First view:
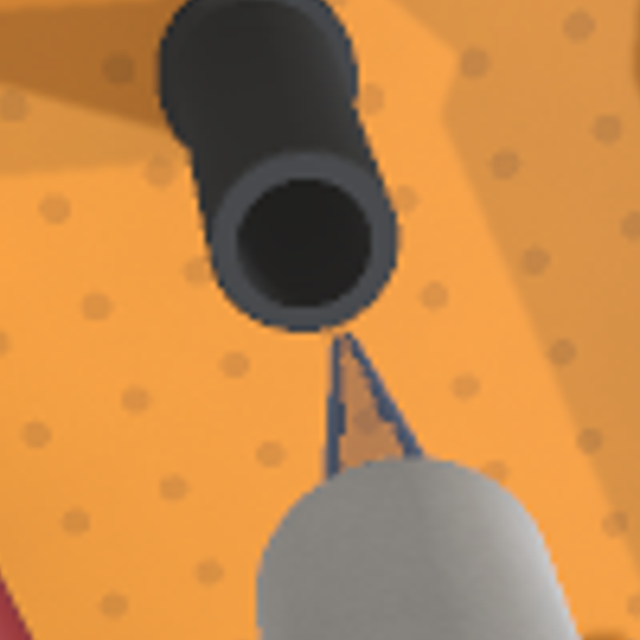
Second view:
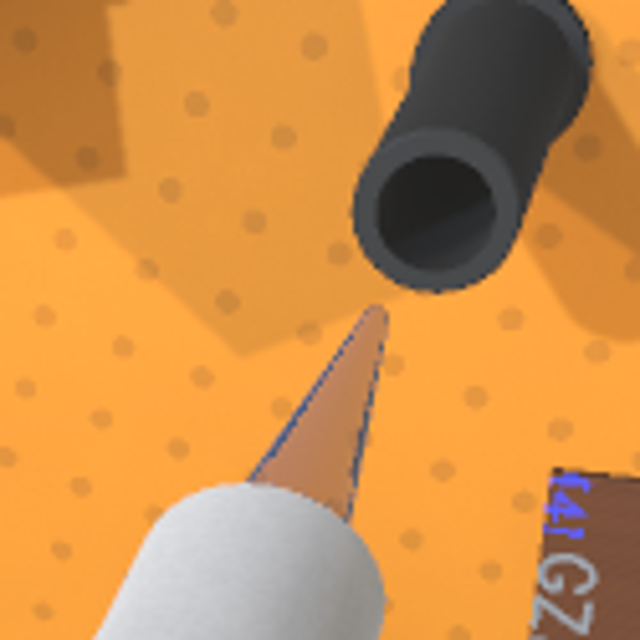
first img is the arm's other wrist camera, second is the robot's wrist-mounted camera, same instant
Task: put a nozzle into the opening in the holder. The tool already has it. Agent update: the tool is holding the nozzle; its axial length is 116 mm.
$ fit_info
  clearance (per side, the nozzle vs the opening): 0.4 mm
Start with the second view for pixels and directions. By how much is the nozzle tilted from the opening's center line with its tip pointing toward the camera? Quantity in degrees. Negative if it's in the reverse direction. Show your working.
If it were straight, the nozzle would be seen about 25° from end-on
It's seen about 29° from end-on
Its rear end leans 29 - 25 = 4° away from the camera, so its tip points toward the camera
Answer: +4
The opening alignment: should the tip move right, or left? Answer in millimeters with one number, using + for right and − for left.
+1.0
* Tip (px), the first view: (345, 345)
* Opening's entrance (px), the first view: (304, 244)
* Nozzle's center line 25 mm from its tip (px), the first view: (372, 462)
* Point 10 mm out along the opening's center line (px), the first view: (316, 285)
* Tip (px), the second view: (377, 315)
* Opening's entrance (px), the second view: (435, 214)
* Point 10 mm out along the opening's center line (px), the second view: (418, 249)
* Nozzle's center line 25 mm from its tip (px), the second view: (321, 446)
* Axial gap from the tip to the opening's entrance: 26.0 mm
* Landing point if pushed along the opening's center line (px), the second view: (423, 218)
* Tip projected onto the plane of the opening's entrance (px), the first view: (312, 232)
